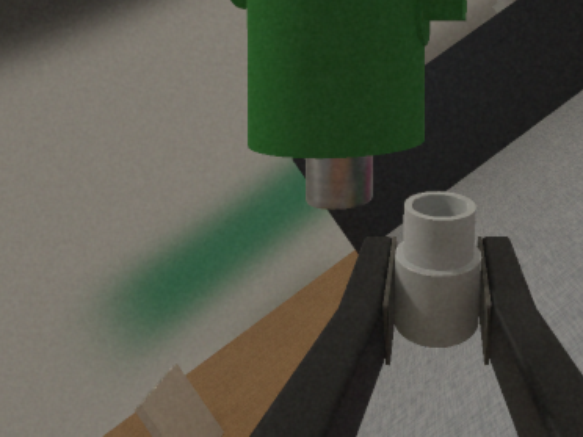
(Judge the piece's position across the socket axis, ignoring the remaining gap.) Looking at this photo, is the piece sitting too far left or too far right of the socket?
It's sitting too far left.
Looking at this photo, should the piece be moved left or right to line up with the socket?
It should be moved right.
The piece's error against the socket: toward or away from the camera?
Toward
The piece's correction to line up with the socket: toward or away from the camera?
Away
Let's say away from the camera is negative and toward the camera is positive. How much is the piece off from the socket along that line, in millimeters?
+22.0 mm
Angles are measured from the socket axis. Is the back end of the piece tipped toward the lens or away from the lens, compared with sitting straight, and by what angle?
Away from the lens, 5°
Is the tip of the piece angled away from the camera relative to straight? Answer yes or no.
no
